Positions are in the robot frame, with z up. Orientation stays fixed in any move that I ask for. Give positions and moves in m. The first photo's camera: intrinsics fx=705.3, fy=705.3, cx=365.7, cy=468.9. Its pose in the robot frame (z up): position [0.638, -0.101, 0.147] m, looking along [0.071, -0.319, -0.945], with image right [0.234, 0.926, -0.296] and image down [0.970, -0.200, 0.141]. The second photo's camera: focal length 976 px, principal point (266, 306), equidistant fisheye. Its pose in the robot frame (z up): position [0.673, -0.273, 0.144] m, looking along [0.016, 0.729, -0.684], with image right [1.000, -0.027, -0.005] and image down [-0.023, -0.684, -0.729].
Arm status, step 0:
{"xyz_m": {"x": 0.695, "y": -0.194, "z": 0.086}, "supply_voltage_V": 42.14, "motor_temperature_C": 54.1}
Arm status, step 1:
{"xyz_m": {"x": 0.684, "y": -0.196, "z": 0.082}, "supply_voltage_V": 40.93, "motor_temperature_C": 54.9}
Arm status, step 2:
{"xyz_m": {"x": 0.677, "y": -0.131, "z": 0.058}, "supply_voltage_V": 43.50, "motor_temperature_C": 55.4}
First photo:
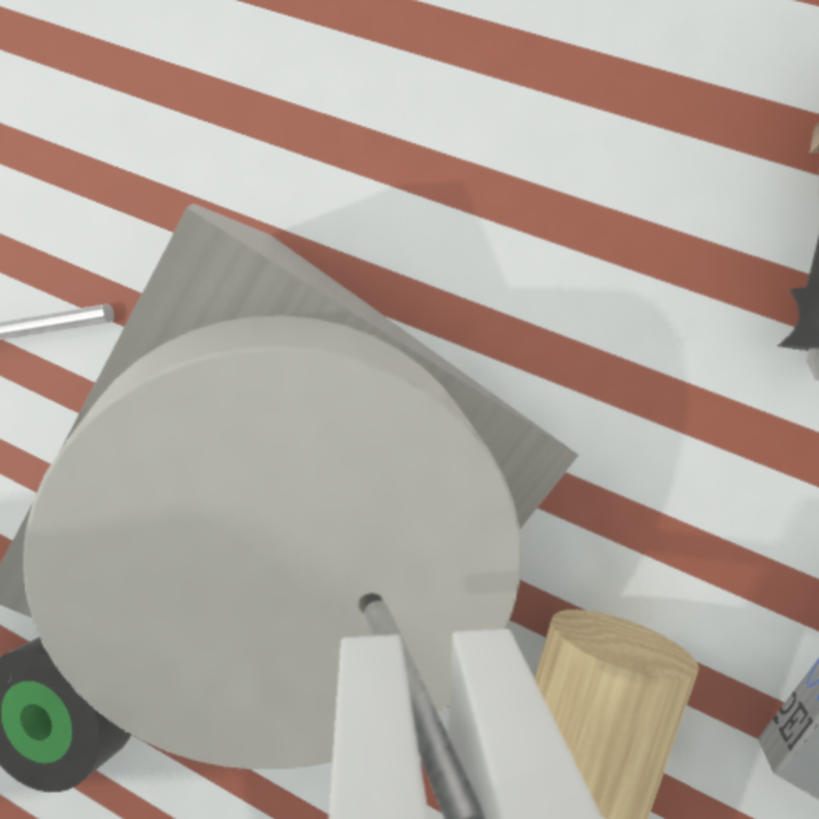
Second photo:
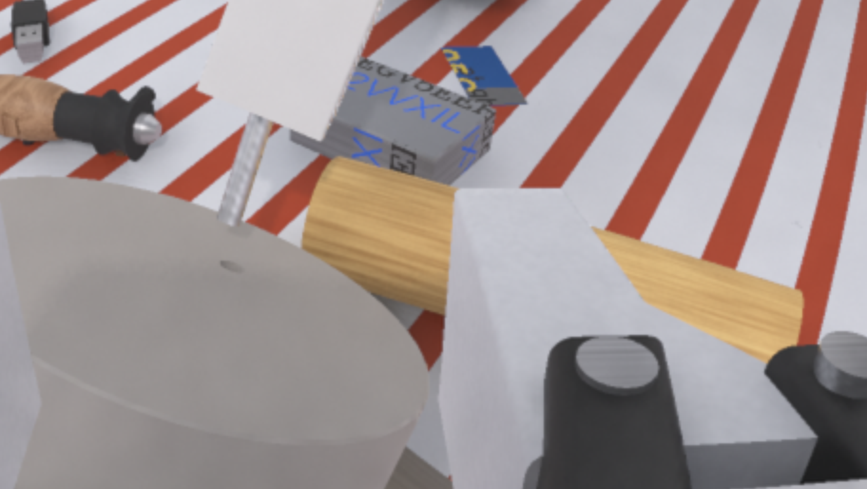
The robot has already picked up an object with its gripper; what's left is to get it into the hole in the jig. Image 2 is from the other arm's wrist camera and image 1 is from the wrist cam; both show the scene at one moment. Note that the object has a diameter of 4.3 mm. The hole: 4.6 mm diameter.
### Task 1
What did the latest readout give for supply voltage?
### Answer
43.50 V

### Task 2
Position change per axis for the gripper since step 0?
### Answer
{"x": -0.018, "y": 0.063, "z": -0.028}
